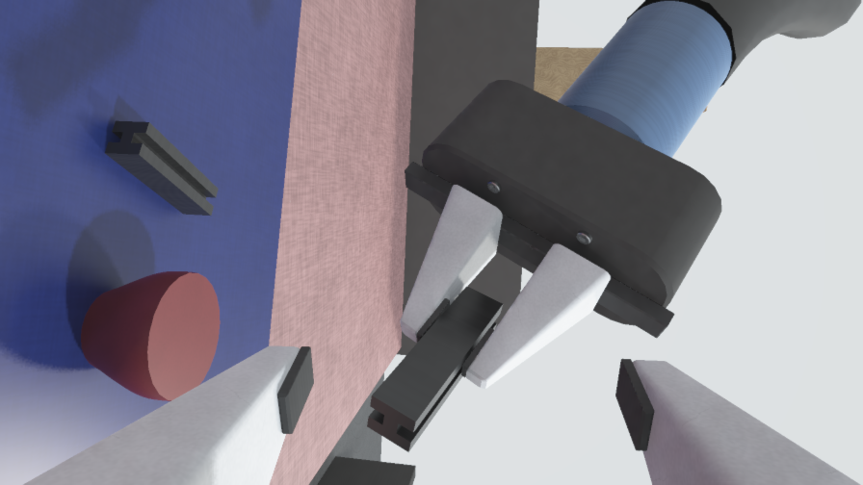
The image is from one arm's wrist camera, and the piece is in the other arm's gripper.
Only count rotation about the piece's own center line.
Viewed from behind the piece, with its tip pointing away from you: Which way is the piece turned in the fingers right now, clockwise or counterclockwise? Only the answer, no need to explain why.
clockwise
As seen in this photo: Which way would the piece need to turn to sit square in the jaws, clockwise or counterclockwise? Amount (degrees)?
clockwise, 5.0°
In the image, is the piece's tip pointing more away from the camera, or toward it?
toward
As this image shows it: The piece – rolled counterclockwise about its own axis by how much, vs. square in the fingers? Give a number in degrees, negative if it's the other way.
5.0
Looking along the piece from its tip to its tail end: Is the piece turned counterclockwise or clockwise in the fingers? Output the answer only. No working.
counterclockwise
